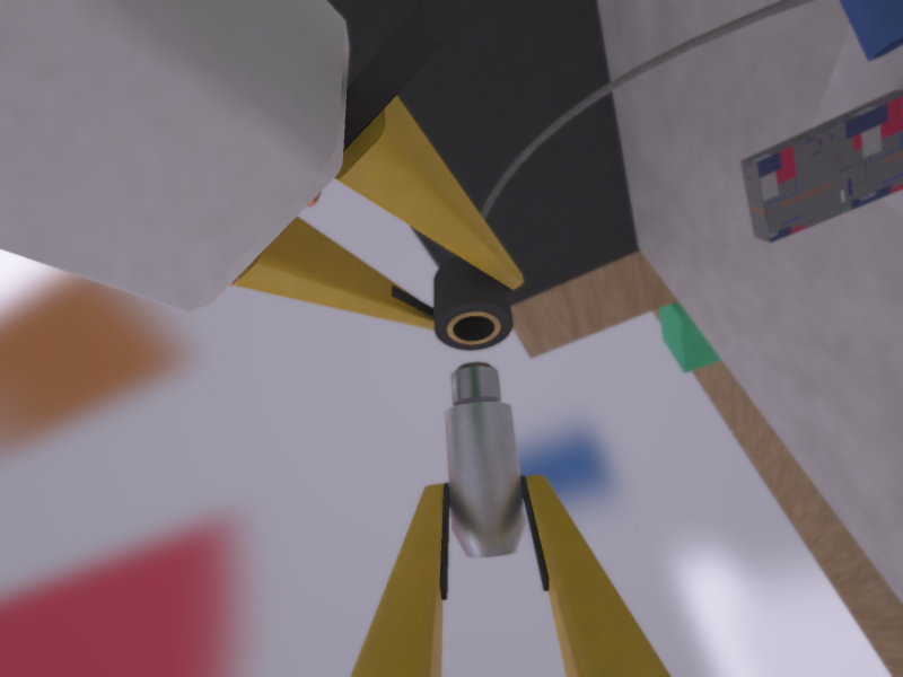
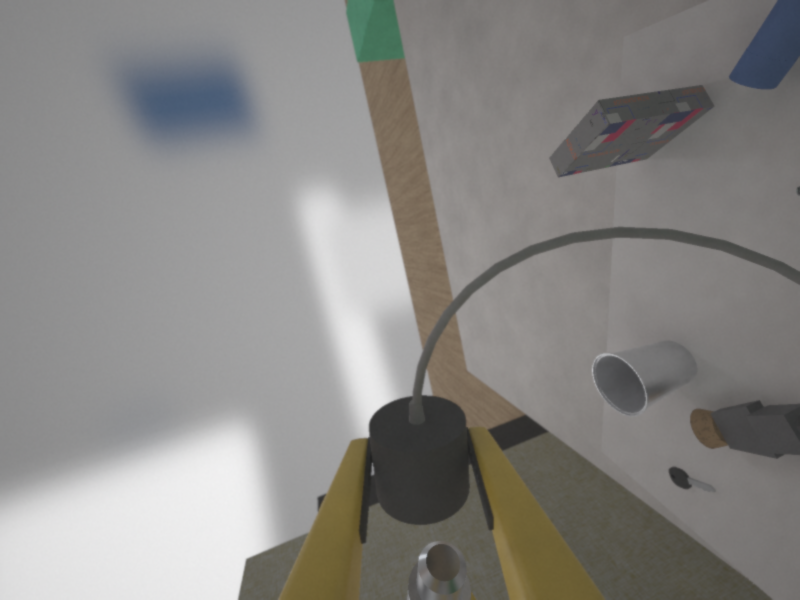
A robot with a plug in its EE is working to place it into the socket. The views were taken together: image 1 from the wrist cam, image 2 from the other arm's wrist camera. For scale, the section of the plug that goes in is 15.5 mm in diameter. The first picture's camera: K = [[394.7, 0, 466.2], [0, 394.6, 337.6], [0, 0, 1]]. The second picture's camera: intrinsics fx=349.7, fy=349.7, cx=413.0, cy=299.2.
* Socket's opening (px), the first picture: [473, 328]
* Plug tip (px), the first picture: [473, 367]
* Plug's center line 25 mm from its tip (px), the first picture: [481, 446]
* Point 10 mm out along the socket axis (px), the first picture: [475, 351]
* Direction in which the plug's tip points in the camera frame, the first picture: [-0.08, -0.92, 0.39]
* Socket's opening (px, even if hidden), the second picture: [423, 486]
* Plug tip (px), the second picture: [442, 561]
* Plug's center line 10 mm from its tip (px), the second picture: [440, 580]
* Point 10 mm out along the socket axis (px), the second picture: [425, 511]
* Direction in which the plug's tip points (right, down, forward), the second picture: [0.05, -0.91, -0.41]
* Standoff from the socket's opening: 22 mm
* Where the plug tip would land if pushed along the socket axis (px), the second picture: [438, 503]
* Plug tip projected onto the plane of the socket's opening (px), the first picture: [469, 314]
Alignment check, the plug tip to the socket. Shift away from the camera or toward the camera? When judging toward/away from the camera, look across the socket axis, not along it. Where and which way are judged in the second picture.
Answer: Away
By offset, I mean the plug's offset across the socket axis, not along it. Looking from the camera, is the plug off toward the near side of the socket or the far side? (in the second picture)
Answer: Near side
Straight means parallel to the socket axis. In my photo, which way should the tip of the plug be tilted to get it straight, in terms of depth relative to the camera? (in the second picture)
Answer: Away from the camera
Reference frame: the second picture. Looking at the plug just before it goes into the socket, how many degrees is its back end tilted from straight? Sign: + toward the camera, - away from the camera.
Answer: -11°
